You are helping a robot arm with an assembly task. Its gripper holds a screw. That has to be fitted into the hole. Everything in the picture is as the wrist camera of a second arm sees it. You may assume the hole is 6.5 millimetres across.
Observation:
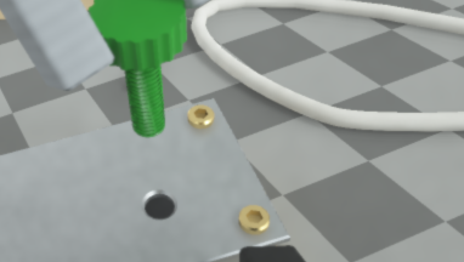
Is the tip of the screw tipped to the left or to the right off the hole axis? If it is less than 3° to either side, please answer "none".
none

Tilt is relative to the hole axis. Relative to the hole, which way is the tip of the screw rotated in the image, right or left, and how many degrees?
Right, 2 degrees

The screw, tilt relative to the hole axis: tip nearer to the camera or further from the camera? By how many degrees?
nearer, 1°

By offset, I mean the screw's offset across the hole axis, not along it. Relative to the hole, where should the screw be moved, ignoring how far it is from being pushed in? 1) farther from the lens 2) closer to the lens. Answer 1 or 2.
1
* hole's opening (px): (159,204)
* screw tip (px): (148,125)
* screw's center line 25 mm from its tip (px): (136,13)
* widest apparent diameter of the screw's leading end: 33 px
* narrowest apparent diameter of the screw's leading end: 24 px
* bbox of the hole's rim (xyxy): [144, 192, 174, 217]
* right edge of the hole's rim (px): (174,204)
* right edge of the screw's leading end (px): (165,124)
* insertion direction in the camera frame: [0.08, 0.66, 0.74]
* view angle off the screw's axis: 41°
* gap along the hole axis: 29.6 mm
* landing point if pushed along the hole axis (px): (154,217)
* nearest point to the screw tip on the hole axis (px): (155,111)
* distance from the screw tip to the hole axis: 3.4 mm
